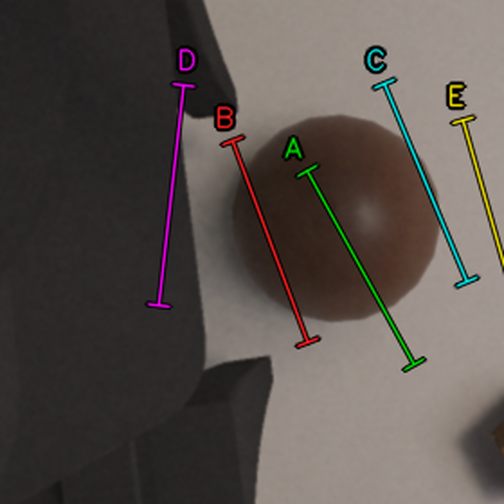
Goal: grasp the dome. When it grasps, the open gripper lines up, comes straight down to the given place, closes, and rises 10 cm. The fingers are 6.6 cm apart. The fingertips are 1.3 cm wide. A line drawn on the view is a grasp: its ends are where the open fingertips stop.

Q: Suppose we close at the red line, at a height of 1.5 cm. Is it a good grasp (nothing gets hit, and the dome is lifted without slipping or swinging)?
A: No.
